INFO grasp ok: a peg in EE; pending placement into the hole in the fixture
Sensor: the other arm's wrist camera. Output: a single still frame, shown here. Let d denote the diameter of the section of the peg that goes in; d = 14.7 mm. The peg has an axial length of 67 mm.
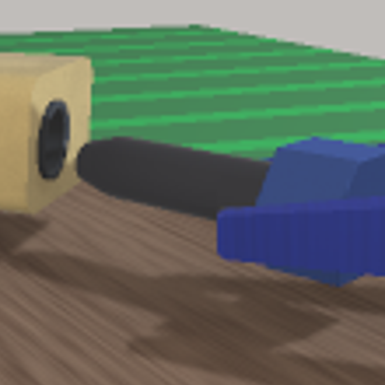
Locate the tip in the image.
[87, 160]
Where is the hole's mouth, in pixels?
[56, 140]
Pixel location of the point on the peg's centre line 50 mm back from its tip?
[285, 201]
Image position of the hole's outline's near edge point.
[46, 139]
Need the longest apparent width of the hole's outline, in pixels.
62 px
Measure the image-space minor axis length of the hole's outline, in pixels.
19 px
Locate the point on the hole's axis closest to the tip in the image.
[84, 143]
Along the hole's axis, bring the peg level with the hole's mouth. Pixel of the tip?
[60, 157]
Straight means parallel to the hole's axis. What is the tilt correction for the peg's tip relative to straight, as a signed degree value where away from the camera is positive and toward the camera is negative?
-20°
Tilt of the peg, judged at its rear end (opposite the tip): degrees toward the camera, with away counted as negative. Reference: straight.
20°
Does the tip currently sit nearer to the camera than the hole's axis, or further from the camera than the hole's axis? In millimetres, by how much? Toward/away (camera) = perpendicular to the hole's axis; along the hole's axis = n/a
Unclear from this view: probably between 0.0 mm and 12.0 mm further. A closer look or another angle would help.
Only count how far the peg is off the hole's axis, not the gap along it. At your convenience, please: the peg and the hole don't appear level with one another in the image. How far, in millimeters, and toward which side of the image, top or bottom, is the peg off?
Toward the bottom, 4.0 mm
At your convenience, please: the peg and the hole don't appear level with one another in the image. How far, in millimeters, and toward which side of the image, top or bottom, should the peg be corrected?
Toward the top, 4.0 mm
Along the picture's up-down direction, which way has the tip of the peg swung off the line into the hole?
Upward
